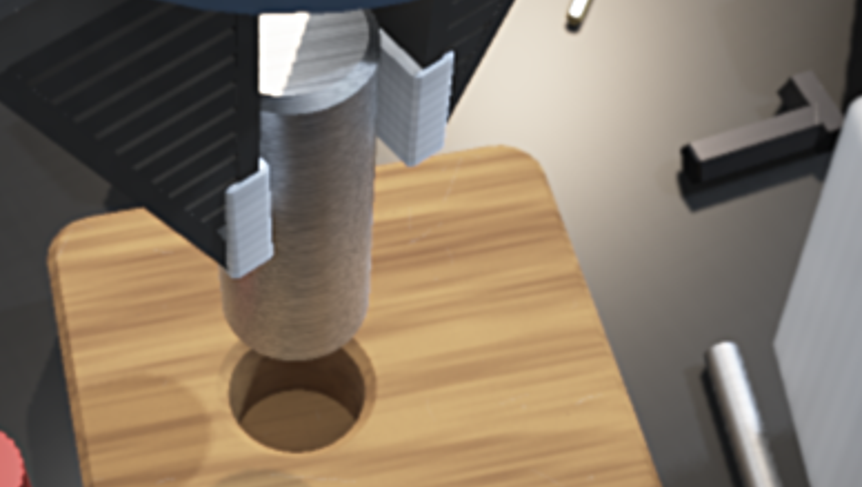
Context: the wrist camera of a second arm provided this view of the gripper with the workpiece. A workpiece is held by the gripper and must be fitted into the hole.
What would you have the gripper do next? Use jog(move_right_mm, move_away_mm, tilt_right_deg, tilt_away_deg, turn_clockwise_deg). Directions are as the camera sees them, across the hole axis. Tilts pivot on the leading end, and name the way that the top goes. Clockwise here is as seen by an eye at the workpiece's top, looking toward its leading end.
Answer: jog(-0.1, -0.1, 0, 0, 0)
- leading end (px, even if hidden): (295,302)
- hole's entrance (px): (296,386)
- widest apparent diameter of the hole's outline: 138 px
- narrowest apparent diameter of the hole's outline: 120 px
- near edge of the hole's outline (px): (297,448)
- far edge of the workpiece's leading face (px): (294,249)
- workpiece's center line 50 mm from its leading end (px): (290,99)
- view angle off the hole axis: 29.3 degrees
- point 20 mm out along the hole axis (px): (295,325)
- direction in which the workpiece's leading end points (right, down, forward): [0.02, 0.54, 0.84]
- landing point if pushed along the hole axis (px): (297,385)
